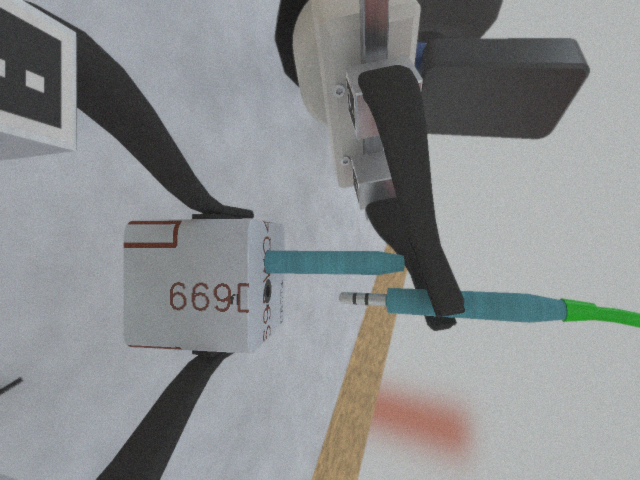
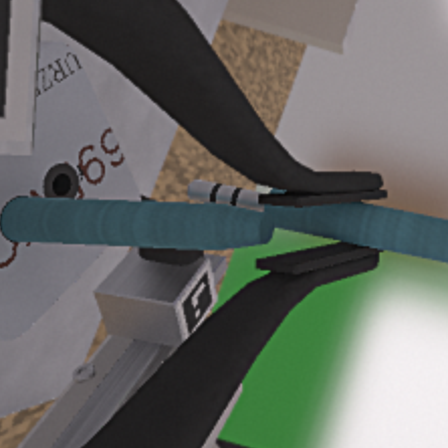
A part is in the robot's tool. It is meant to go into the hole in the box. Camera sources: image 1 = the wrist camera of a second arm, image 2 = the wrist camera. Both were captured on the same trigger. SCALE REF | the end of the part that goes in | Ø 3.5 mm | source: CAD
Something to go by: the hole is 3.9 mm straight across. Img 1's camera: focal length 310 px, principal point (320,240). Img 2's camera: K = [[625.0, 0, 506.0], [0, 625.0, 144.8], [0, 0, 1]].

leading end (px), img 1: (340,297)
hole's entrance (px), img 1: (267,291)
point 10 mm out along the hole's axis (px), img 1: (299,291)
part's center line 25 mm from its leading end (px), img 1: (429,302)
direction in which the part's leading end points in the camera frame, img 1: [-0.94, 0.01, 0.33]
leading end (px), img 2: (190,188)
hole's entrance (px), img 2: (61,184)
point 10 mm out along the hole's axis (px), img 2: (115,186)
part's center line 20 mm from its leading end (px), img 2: (307,212)
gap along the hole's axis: 22.4 mm
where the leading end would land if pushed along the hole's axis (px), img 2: (69,184)
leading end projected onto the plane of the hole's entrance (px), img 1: (266,295)

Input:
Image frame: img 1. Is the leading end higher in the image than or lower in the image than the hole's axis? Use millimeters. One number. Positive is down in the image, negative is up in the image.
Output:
1.4

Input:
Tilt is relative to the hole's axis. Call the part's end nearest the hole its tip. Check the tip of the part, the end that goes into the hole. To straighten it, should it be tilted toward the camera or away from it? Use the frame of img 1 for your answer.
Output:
Toward the camera

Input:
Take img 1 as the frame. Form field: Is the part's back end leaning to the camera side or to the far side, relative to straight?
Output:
The back end leans 12° to the camera side.

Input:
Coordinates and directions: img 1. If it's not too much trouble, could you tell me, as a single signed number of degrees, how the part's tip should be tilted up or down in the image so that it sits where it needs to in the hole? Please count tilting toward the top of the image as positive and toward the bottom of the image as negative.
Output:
-2°

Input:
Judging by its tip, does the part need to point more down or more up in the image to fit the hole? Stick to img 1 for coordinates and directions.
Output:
down

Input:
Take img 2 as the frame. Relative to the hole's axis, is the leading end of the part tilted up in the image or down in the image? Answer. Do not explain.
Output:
up

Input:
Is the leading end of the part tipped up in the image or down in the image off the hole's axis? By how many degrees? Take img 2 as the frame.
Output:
10° up
